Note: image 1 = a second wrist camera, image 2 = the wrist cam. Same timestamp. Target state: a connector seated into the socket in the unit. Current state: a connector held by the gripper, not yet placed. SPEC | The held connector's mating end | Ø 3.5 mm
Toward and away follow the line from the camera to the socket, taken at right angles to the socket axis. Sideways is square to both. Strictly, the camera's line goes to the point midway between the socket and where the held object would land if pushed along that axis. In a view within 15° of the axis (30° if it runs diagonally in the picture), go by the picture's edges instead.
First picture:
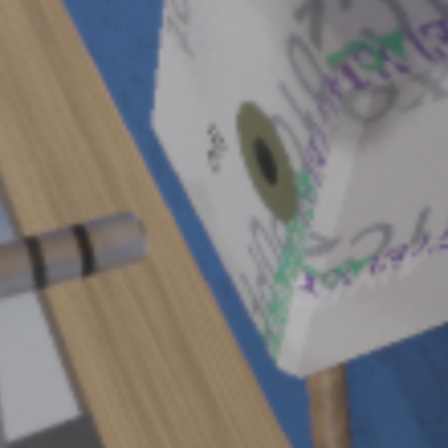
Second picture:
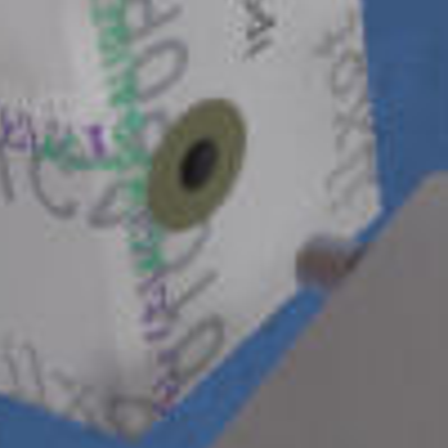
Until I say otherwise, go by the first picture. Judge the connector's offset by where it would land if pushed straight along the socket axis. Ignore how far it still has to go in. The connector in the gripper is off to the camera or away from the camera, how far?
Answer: To the camera, 3.4 mm.

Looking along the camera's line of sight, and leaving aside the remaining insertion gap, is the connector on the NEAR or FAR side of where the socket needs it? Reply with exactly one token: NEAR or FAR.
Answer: NEAR

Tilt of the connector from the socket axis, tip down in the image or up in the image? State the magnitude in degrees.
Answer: Down, 3°
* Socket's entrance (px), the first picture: [266, 161]
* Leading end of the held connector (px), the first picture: [142, 234]
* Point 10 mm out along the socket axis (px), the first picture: [148, 199]
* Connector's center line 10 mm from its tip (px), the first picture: [8, 269]
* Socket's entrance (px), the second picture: [198, 164]
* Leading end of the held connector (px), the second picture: [305, 257]
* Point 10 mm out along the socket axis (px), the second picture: [312, 194]
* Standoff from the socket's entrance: 12.2 mm
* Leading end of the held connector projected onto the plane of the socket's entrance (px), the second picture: [163, 216]
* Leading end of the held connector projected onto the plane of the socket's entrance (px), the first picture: [292, 184]

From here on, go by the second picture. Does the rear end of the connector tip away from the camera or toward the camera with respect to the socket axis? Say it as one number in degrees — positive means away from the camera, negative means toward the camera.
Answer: 3
